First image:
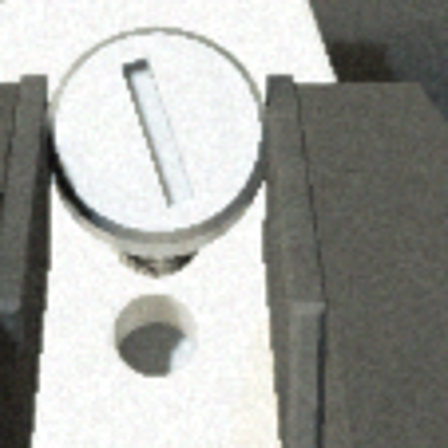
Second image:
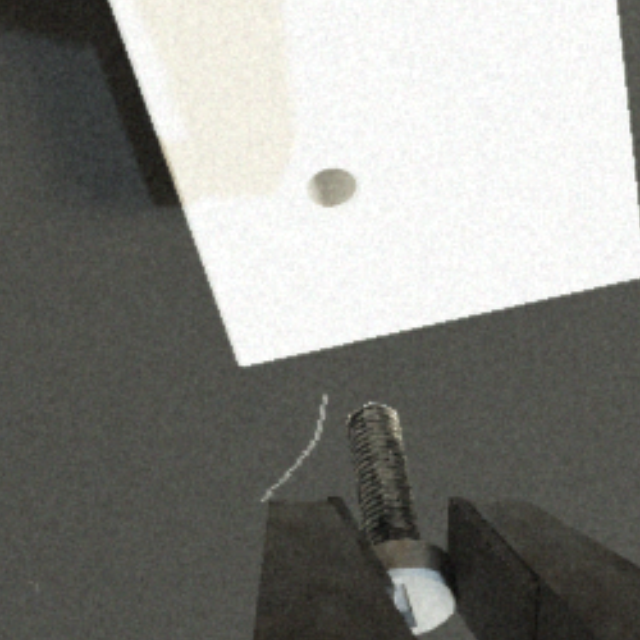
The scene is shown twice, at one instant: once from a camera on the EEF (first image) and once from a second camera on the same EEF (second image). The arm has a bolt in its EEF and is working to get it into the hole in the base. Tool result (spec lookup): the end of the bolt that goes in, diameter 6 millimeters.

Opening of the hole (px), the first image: (155, 333)
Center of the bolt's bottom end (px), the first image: (156, 232)
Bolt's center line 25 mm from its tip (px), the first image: (157, 136)
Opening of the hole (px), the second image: (331, 190)
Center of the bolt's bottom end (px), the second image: (372, 419)
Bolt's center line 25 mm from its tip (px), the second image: (402, 597)
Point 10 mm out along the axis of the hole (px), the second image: (340, 240)
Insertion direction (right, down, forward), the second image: [-0.01, -0.71, 0.71]
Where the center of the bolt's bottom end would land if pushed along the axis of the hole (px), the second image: (331, 189)
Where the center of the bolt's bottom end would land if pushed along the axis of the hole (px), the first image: (155, 336)

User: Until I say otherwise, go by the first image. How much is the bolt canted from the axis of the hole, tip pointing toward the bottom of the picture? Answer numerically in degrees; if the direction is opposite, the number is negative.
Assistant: 0
